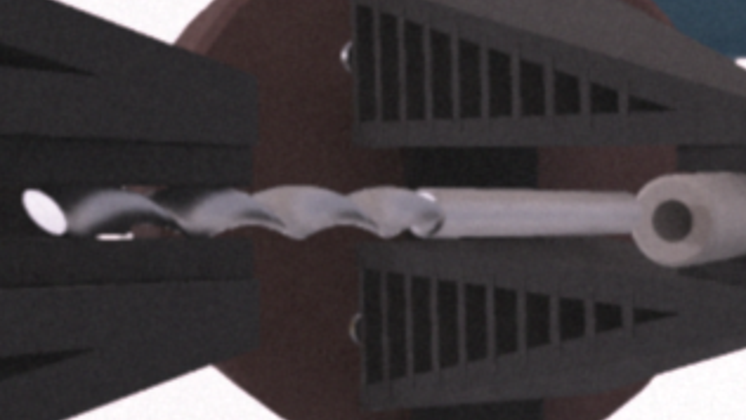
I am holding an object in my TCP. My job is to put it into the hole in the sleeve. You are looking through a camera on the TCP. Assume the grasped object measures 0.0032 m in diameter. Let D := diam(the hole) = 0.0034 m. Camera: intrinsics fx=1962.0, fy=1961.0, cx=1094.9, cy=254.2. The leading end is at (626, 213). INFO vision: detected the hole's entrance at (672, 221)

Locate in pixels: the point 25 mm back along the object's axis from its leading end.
(414, 212)
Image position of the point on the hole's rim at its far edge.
(651, 223)
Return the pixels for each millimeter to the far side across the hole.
12.3
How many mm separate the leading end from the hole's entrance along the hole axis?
3 mm
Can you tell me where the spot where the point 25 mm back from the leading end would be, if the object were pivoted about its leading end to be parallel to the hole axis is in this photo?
(476, 227)
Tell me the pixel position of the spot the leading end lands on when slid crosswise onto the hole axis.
(658, 222)
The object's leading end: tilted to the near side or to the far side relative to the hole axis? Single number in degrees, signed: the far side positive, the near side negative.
-9.8
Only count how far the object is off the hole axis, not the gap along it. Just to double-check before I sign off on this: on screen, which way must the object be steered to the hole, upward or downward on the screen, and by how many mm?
Downward, 1 mm
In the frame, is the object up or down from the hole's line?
It's up from the line in the frame.
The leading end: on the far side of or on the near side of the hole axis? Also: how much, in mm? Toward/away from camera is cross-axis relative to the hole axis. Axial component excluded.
2 mm to the far side
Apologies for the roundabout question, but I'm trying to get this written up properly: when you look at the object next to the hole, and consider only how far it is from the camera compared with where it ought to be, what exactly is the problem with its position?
It's too far from the camera
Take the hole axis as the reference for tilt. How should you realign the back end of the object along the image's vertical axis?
Tilt it down
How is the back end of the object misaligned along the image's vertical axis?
Tilted up
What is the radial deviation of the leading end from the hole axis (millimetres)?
3
